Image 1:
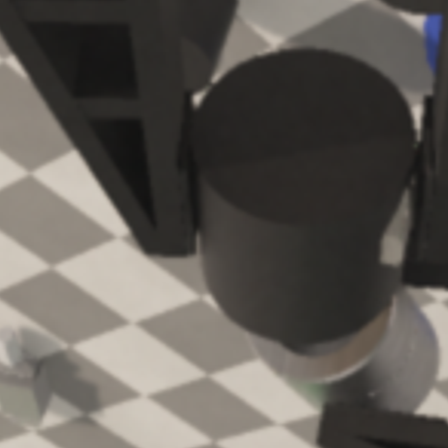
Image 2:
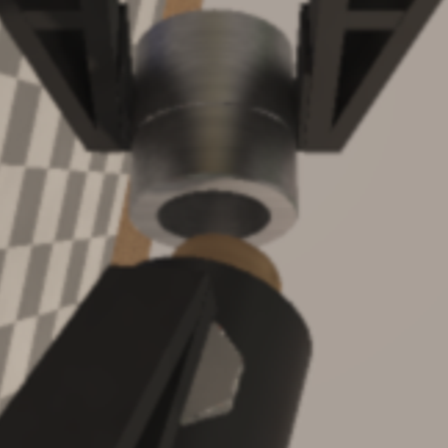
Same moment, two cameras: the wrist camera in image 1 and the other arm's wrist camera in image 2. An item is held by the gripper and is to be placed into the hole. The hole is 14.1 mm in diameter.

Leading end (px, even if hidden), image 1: (301, 296)
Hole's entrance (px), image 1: (318, 305)
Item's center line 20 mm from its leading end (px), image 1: (302, 203)
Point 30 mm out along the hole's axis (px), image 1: (235, 215)
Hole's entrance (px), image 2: (213, 217)
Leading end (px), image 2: (226, 273)
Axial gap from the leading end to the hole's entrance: 7.7 mm
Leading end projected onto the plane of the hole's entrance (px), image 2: (226, 214)
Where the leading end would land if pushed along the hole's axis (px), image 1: (320, 316)
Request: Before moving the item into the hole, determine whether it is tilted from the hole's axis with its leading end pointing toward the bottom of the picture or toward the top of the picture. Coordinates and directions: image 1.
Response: Down
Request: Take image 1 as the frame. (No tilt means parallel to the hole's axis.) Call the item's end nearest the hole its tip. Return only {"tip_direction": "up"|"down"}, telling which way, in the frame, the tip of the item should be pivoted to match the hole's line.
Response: {"tip_direction": "up"}
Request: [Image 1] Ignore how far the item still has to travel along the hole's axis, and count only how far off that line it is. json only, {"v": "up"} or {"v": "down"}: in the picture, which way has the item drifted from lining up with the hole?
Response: {"v": "down"}
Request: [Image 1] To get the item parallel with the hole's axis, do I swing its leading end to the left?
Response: No
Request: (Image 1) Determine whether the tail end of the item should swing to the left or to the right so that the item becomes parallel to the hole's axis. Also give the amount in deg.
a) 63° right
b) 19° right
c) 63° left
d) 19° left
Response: d
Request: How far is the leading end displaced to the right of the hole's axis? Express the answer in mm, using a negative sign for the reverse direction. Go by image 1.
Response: 0.3
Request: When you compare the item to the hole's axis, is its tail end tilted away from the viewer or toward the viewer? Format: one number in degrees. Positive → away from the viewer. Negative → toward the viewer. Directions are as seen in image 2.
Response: -17
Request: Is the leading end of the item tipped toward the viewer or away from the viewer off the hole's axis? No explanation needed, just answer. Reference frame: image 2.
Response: Away
